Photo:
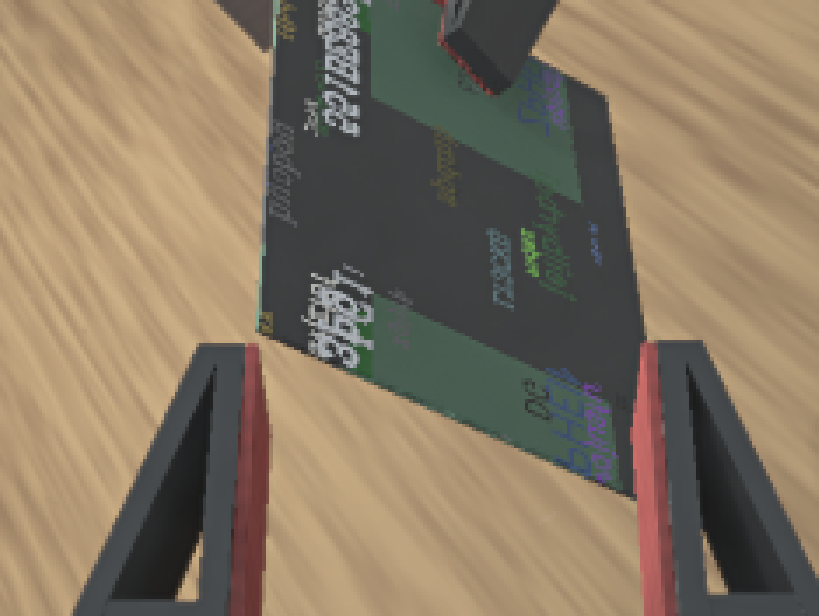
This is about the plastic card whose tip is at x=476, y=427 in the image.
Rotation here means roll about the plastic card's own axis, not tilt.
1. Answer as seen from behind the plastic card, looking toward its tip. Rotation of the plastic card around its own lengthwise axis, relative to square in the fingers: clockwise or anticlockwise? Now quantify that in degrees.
Clockwise, 16°

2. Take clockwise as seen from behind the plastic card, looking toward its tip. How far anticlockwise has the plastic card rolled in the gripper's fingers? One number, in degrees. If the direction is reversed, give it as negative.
-16

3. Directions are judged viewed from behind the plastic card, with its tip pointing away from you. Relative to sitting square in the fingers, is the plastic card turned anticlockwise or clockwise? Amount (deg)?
Clockwise, 16°
